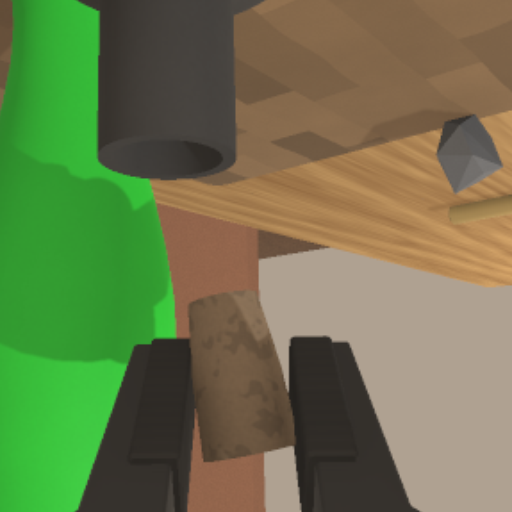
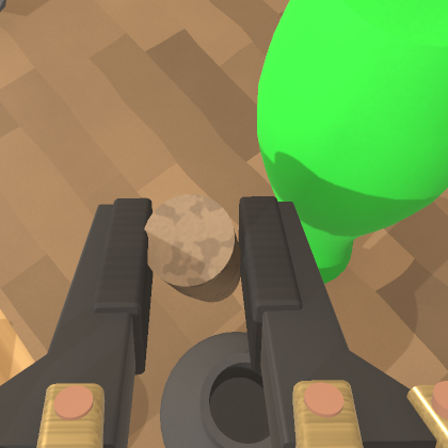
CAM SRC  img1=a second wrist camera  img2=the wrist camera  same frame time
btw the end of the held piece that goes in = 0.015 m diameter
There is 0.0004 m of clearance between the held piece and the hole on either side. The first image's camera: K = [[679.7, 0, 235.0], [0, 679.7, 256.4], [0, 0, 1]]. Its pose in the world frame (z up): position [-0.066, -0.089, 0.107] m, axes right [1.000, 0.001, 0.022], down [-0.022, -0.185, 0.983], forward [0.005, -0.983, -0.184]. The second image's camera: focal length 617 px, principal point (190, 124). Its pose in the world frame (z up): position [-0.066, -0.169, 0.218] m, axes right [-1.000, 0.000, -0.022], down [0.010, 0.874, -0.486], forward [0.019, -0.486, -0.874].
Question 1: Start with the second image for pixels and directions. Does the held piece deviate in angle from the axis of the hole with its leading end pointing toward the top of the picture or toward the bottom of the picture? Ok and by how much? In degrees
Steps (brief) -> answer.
Leading end at (211, 272)
20 mm back along its center line: (193, 247)
If it were straight, that would be at (212, 241)
The difference has a component of 5.3 px toward the bottom of the picture
At about 5.48 px/mm, that's 5.3 / 5.48 = 1.0 mm
Its rear end leans asin(1.0 / 20) = 3° that way, so its leading end points toward the top of the picture
Final answer: up, 3 degrees

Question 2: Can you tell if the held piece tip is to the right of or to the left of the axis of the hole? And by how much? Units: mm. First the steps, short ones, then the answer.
Leading end at (211, 272), hole at (246, 401)
Gap along the axis ≈ 17.3 mm
Pushed straight in, it lands at (211, 293)
Its miss has a component of 32.1 px to the left
Scale that way ≈ 4.54 px/mm
Offset = 32.1 / 4.54 = 7.1 mm
Final answer: left, 7.1 mm

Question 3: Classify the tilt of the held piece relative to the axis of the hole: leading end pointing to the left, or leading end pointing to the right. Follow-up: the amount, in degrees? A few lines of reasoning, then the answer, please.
Leading end at (211, 272)
20 mm back along its center line: (193, 247)
If it were straight, that would be at (212, 241)
The difference has a component of 18.9 px to the left
At about 5.66 px/mm, that's 18.9 / 5.66 = 3.3 mm
Its rear end leans asin(3.3 / 20) = 9° that way, so its leading end points to the right
Final answer: right, 9 degrees

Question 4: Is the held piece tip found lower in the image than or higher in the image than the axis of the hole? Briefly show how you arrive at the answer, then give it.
Leading end at (211, 272), hole at (246, 401)
Gap along the axis ≈ 17.3 mm
Pushed straight in, it lands at (211, 293)
Its miss has a component of 108.6 px toward the top of the picture
Scale that way ≈ 4.75 px/mm
Offset = 108.6 / 4.75 = 22.9 mm
Final answer: higher

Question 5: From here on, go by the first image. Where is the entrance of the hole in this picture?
(167, 159)

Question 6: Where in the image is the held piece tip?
(222, 299)

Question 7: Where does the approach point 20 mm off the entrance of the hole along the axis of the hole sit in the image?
(168, 299)

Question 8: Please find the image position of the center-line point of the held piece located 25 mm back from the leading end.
(251, 449)

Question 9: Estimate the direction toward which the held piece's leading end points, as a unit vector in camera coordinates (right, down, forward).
[-0.19, -0.96, 0.23]

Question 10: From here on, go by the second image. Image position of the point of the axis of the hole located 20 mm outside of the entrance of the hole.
(252, 391)

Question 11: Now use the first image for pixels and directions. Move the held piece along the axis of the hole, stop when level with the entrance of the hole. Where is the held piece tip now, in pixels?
(220, 201)
